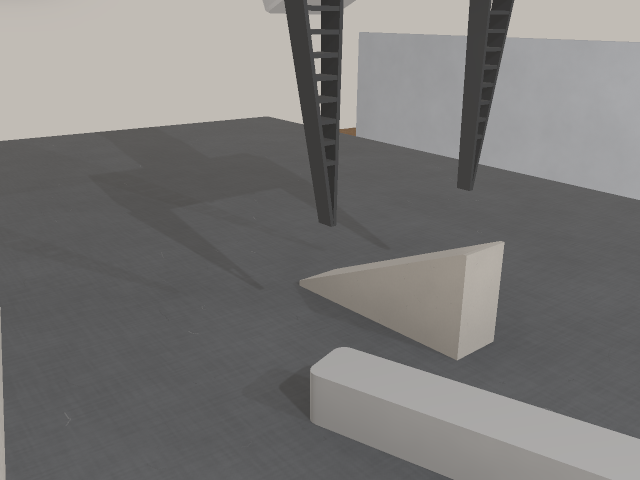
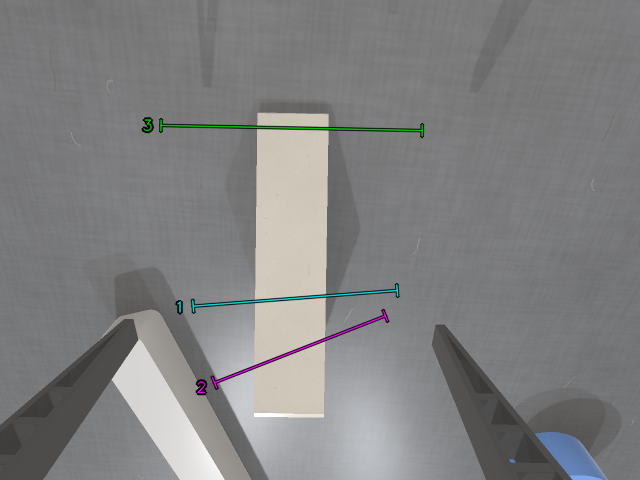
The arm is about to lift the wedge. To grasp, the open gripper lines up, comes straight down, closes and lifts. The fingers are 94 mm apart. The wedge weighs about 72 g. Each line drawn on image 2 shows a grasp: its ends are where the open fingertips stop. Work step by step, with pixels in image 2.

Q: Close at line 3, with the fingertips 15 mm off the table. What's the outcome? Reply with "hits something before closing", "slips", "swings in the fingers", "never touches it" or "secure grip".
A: Open fingertips: [161, 125] and [422, 130]
Way in: clear.
Between the pads: nothing. They close 9 mm short of it.
Answer: never touches it
